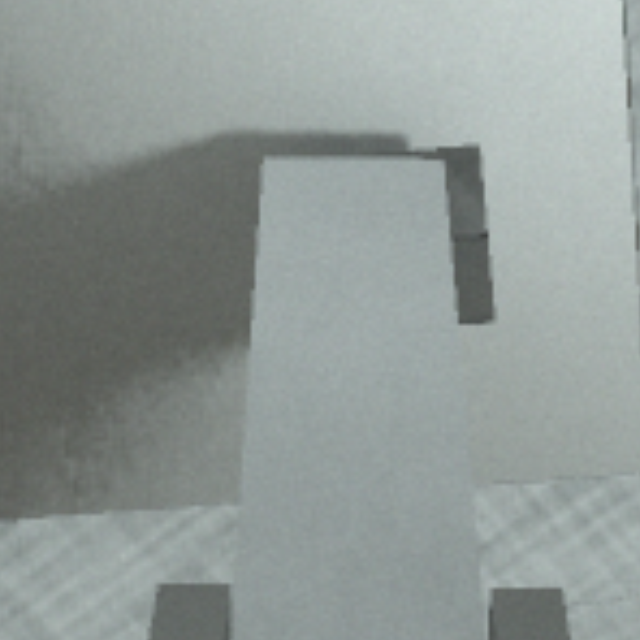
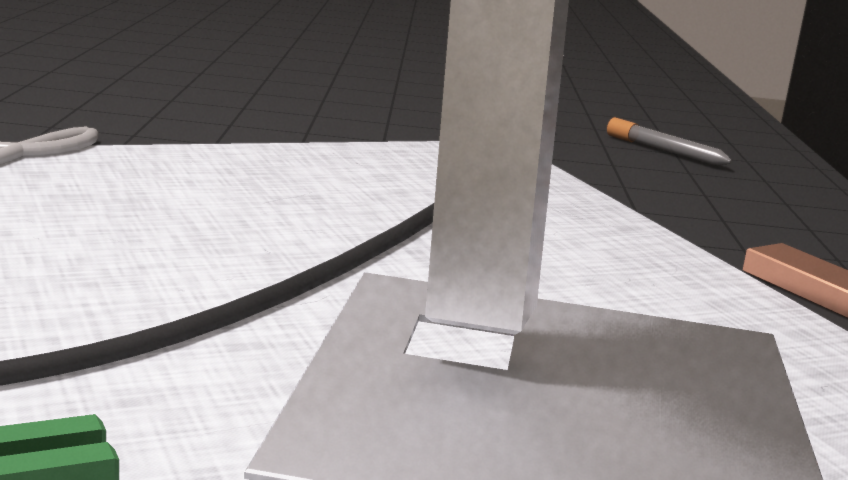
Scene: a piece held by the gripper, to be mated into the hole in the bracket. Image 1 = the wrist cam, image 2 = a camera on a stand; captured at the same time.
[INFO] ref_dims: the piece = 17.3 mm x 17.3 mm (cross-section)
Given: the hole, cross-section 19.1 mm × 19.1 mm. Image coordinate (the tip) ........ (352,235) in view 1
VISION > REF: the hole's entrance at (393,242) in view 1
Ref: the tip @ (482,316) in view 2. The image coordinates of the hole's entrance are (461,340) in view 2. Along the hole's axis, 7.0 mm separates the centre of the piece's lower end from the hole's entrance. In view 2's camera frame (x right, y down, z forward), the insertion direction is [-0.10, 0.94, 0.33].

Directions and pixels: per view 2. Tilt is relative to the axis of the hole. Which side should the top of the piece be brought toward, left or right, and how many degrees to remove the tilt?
Right, 1.8°

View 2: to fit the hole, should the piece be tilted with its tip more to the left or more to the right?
left

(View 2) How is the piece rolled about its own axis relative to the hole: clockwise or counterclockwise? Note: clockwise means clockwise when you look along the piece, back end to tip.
clockwise

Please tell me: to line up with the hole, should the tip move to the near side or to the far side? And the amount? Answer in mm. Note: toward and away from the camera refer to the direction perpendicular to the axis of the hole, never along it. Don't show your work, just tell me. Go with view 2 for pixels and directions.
far side, 4 mm

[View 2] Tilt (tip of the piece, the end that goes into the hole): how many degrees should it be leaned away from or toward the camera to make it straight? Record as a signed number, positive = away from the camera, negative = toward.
5.7°

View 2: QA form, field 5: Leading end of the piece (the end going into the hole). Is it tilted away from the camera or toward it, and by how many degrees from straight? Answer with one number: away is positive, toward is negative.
-5.7°
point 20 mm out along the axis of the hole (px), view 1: (387,316)
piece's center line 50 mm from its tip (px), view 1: (355,502)
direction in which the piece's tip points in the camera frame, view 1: [0.00, -0.49, 0.87]
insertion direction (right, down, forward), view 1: [0.05, -0.41, 0.91]
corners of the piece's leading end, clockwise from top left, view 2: (451,300), (529,311), (515,334), (432,321)
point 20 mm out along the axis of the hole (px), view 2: (473,240)
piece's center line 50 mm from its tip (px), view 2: (508,40)
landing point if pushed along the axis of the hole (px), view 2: (477,351)
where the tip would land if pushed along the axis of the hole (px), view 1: (355,211)

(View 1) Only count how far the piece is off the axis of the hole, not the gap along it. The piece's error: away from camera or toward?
Toward the camera.

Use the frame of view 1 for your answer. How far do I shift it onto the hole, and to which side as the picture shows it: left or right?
4 mm to the right

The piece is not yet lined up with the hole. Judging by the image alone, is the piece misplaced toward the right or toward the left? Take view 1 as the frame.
Toward the left
